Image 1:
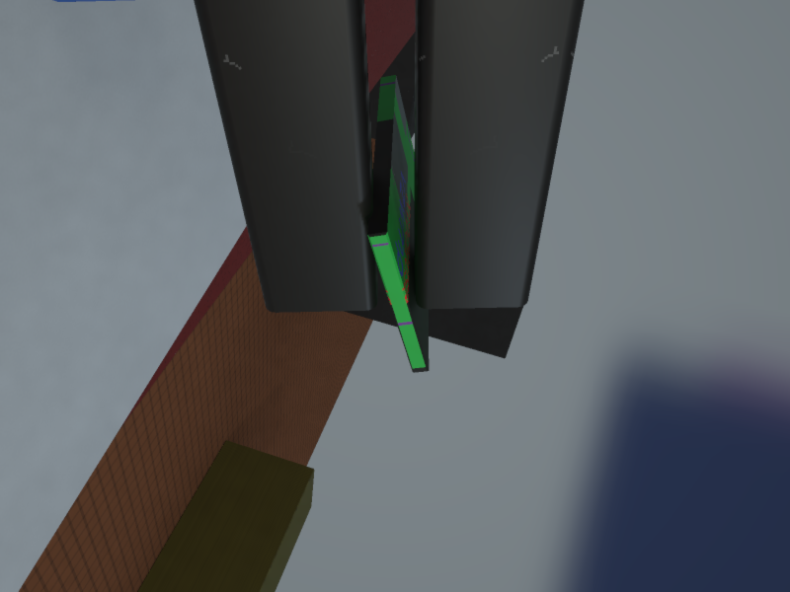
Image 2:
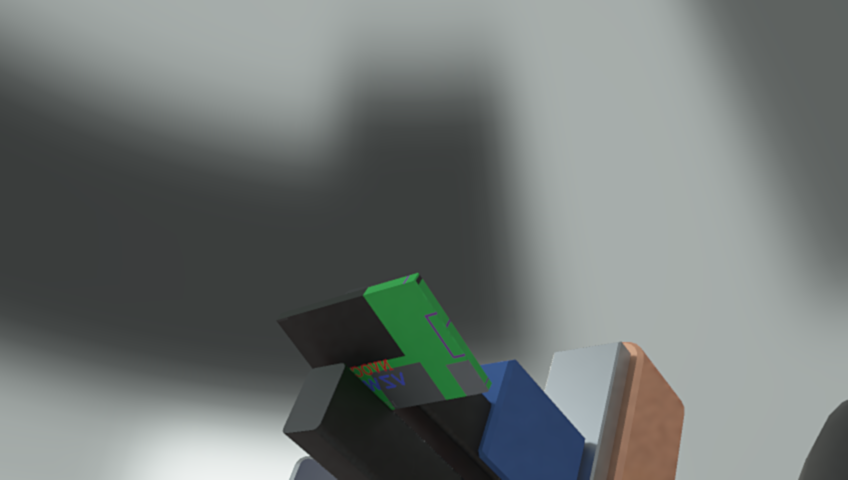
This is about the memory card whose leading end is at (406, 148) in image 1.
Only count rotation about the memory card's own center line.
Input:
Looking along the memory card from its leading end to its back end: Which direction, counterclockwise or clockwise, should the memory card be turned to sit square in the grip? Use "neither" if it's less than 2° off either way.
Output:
counterclockwise
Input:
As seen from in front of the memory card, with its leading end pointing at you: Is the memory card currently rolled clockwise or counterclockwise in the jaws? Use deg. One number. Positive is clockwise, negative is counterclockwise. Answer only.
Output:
+11
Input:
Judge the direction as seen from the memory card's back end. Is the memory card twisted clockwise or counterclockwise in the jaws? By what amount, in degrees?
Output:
counterclockwise, 11°
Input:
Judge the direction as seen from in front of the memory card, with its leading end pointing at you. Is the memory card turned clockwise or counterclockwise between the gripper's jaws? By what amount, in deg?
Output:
clockwise, 11°
